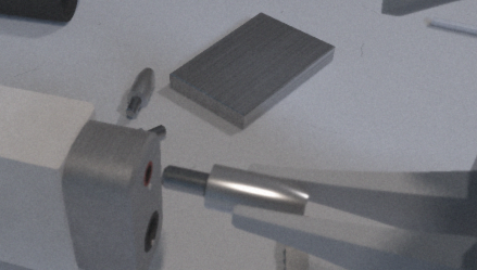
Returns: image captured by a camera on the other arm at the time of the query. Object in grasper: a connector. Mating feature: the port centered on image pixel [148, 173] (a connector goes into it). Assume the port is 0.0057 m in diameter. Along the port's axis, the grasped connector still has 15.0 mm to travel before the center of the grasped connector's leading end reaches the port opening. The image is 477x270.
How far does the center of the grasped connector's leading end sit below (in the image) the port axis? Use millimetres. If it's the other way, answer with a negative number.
-0.3
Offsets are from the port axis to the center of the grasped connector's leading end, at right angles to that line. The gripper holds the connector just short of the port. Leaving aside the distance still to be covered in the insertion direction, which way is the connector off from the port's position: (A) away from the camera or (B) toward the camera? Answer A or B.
B
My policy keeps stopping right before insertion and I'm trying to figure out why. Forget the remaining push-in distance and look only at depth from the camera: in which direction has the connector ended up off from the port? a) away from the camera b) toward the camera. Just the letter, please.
b
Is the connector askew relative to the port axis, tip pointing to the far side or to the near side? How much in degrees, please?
0°
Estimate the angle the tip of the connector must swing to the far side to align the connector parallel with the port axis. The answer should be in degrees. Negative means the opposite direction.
0
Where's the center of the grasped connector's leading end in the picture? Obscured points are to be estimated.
(163, 175)
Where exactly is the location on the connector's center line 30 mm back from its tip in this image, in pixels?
(295, 204)
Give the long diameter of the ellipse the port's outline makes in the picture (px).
19 px
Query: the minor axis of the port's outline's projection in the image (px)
5 px
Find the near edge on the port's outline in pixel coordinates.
(145, 173)
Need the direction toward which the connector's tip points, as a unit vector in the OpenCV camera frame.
[-0.94, -0.23, 0.26]
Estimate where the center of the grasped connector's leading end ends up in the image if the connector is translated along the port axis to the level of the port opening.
(102, 162)
